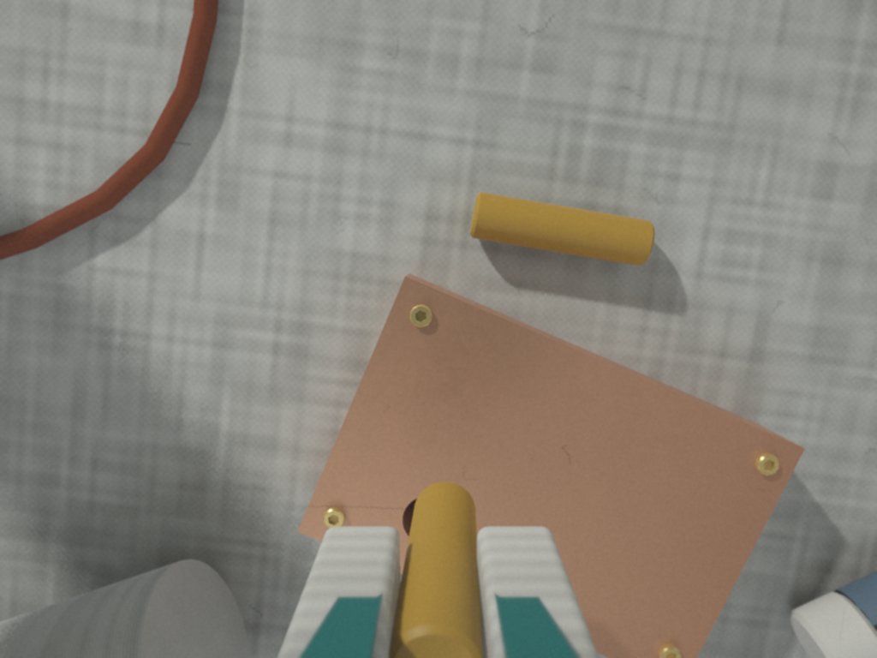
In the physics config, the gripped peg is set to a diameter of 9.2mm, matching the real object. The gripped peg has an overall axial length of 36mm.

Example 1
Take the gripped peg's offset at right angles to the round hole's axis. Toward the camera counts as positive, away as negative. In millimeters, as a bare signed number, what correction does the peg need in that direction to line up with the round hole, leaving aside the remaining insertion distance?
-12.1
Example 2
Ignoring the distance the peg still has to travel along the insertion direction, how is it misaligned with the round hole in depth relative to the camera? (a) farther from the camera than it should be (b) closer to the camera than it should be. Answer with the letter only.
b
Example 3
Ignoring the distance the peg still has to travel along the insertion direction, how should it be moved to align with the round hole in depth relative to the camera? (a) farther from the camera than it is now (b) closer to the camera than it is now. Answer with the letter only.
a
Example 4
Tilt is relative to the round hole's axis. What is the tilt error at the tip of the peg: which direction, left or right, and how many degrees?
Right, 2°
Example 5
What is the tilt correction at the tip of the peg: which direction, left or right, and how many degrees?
Left, 2°
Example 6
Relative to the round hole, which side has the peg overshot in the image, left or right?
Right
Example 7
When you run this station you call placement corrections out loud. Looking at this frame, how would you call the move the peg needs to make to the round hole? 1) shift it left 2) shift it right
1
